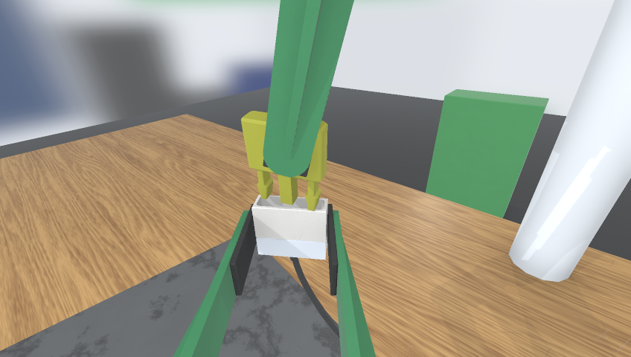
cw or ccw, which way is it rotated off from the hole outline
cw
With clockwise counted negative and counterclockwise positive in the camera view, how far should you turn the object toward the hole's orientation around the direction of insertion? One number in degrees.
+13°
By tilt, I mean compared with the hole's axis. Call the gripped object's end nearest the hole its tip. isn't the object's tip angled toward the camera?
no
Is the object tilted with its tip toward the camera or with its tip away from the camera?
It's tilted 7° with its tip away from the camera.
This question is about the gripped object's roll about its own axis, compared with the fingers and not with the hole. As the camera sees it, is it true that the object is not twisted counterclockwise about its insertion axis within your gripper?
Yes
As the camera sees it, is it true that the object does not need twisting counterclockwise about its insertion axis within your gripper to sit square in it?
No
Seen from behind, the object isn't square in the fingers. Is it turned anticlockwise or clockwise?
clockwise
